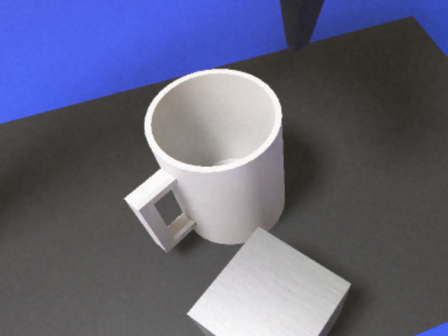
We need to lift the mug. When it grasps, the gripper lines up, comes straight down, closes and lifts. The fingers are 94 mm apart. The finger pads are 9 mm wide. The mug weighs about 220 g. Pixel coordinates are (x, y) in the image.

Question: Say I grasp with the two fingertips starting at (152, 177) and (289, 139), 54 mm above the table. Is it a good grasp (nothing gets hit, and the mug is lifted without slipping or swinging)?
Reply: Yes.
